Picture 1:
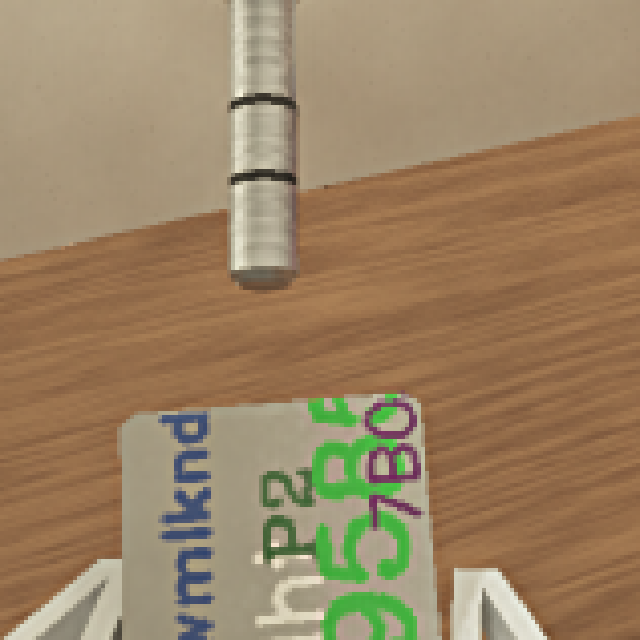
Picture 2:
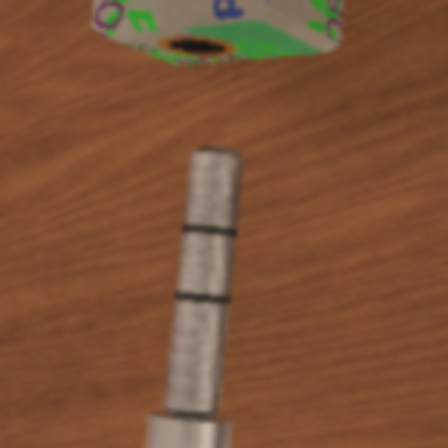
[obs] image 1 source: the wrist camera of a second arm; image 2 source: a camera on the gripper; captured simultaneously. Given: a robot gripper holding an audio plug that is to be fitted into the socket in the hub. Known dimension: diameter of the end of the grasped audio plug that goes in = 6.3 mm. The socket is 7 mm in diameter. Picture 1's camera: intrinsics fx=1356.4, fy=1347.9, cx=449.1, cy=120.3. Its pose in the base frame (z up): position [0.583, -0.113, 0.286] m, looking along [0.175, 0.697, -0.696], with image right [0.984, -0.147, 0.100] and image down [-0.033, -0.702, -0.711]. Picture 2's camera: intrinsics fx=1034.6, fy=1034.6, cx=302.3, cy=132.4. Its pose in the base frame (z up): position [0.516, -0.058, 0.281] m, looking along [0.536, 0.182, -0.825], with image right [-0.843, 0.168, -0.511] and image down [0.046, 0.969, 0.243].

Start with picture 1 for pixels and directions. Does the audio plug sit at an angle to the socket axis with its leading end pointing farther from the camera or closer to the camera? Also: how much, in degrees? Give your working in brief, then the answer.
Leading end at (263, 285)
20 mm back along its center line: (262, 81)
If it were straight, that would be at (254, 81)
The difference has a component of 0.1 px farther from the camera
At about 4.02 px/mm, that's 0.1 / 4.02 = 0.0 mm
Its back end leans asin(0.0 / 20) = 0° that way
Answer: 0°
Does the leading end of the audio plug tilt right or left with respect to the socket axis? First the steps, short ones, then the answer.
Leading end at (263, 285)
20 mm back along its center line: (262, 81)
If it were straight, that would be at (254, 81)
The difference has a component of 8.5 px right
At about 10.59 px/mm, that's 8.5 / 10.59 = 0.8 mm
Its back end leans asin(0.8 / 20) = 2° that way, so its leading end points left
Answer: Left
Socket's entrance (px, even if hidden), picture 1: (305, 414)
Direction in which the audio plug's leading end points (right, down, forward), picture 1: [0.05, 0.93, -0.36]
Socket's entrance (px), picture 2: (197, 46)
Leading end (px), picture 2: (218, 148)
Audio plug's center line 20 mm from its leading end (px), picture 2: (200, 324)
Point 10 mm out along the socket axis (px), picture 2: (190, 130)
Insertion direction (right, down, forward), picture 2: [0.06, -0.98, 0.17]
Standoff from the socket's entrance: 12.1 mm
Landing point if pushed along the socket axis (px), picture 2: (225, 47)
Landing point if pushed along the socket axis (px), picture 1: (269, 419)
